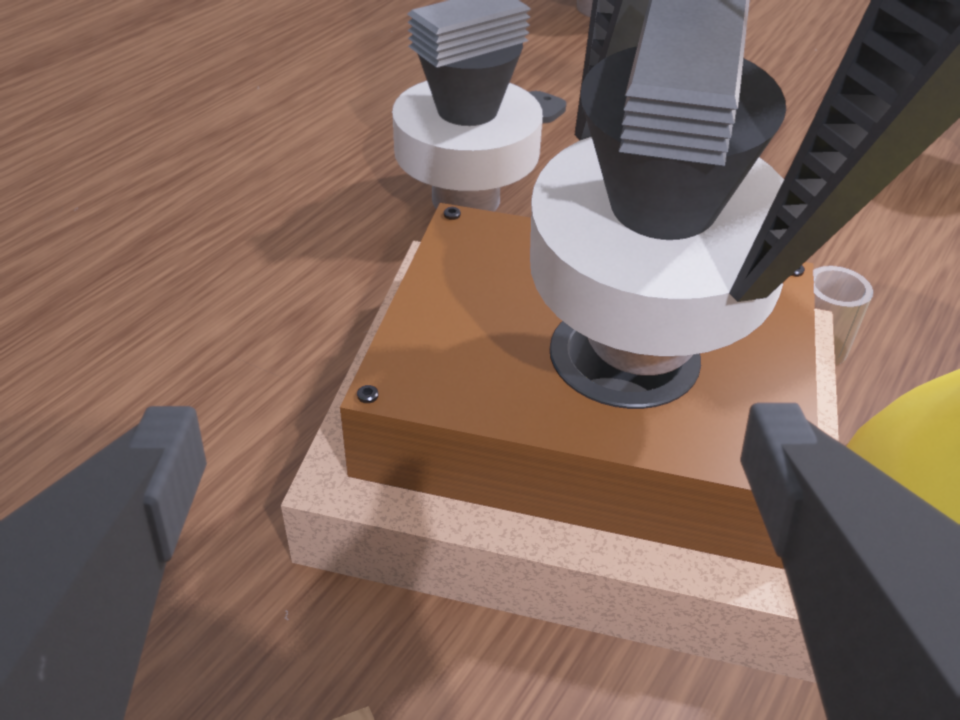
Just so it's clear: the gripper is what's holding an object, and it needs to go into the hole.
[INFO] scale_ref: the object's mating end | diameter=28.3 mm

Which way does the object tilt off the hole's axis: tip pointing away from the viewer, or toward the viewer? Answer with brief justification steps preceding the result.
Tip at (641,334)
50 mm back along its center line: (668,176)
If it were straight, that would be at (675,163)
The difference has a component of 12.9 px toward the viewer
At about 2.46 px/mm, that's 12.9 / 2.46 = 5.2 mm
Its tail end leans asin(5.2 / 50) = 6° that way, so its tip points away from the viewer
So: Away

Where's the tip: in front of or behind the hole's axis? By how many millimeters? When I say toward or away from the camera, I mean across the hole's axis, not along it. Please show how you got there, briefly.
Tip at (641,334), hole at (625,350)
Gap along the axis ≈ 10.0 mm
Pushed straight in, it lands at (636,362)
Its miss has a component of 9.8 px toward the viewer
Scale that way ≈ 2.56 px/mm
Offset = 9.8 / 2.56 = 3.8 mm
So: In front, 3.8 mm

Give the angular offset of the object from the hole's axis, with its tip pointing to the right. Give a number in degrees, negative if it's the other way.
1

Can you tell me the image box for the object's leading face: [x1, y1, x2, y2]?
[588, 297, 695, 374]

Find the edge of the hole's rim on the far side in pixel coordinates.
(632,315)

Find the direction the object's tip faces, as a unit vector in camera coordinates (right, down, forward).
[0.02, 0.65, 0.76]

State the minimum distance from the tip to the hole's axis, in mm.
5.1 mm
